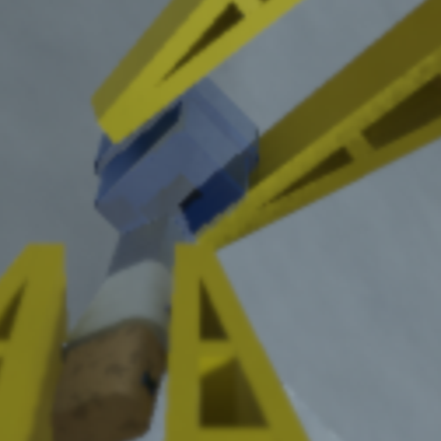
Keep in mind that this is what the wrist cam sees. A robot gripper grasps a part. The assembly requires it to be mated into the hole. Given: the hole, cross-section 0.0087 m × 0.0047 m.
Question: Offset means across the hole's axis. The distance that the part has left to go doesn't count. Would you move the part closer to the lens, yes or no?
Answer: No
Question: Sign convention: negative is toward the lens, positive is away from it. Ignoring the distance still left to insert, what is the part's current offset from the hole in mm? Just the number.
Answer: -1.5
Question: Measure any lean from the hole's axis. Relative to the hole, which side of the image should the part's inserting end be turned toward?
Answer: Left
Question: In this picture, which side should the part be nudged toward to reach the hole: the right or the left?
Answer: It should be nudged toward the right.
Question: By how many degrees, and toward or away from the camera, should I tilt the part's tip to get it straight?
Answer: 5.9 degrees, away from the camera.
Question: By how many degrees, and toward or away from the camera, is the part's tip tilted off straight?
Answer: 5.9 degrees, toward the camera.
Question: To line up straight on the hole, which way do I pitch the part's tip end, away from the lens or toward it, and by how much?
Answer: Away from the lens, 5.9°
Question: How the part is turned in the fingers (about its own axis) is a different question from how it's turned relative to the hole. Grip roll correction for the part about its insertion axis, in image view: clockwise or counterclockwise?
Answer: clockwise
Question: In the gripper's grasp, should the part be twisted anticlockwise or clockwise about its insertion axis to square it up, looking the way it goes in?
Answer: Clockwise
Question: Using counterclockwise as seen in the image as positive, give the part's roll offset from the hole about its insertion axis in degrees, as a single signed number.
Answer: -12.6
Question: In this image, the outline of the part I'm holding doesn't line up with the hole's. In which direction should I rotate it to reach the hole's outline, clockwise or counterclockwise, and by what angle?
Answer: Counterclockwise, 12.6°.
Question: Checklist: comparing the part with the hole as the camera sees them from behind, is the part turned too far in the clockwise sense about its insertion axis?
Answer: Yes
